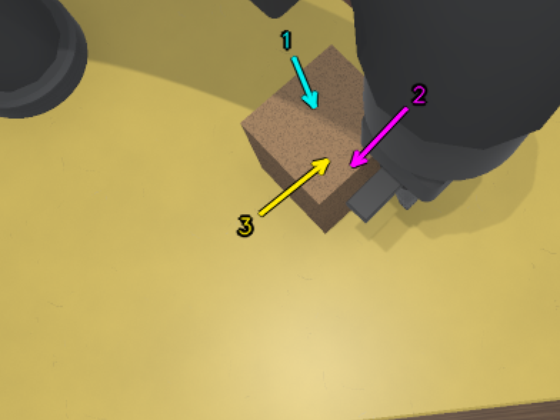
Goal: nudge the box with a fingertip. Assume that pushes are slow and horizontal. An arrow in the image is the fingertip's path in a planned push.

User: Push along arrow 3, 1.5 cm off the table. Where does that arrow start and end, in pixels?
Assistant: From [261, 213] to [326, 161]

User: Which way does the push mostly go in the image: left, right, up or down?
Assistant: right

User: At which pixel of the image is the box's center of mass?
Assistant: [328, 147]

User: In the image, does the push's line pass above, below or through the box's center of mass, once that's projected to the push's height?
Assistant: Through it

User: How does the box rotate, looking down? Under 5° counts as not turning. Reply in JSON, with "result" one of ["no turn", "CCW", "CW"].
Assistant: {"result": "no turn"}
